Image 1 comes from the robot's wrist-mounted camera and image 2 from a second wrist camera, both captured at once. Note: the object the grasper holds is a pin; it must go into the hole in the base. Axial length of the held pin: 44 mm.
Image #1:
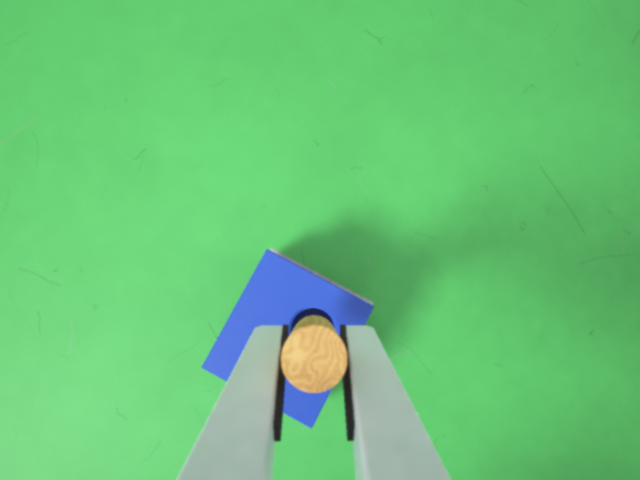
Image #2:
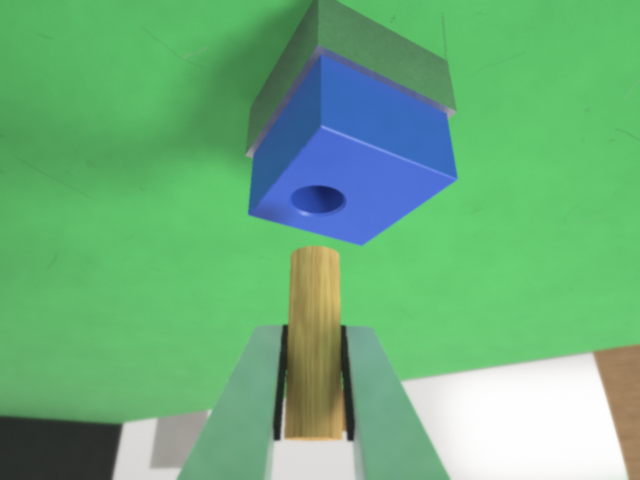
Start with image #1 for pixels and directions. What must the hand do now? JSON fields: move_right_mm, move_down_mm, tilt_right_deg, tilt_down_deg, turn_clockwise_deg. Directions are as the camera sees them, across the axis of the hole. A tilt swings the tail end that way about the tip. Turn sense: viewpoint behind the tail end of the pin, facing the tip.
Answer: {"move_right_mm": -0.5, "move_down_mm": -0.4, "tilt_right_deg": 0, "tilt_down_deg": 0, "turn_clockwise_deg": 0}
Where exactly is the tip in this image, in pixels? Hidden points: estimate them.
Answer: (314, 337)
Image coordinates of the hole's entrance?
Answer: (312, 331)
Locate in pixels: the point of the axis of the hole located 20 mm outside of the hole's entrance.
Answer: (312, 336)
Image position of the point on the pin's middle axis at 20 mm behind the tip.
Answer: (314, 345)
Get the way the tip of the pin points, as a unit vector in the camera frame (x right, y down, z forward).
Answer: [-0.01, 0.12, 0.99]
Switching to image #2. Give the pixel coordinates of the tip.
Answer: (315, 256)
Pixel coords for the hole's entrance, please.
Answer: (317, 202)
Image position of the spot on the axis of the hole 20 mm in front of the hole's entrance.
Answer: (316, 266)
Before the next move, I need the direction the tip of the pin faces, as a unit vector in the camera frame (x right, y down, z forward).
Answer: [0.00, -0.89, 0.46]
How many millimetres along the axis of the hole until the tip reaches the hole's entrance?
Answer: 17.4 mm
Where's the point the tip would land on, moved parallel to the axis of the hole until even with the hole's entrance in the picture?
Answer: (315, 201)
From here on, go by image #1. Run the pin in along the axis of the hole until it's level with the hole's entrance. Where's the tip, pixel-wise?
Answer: (314, 332)
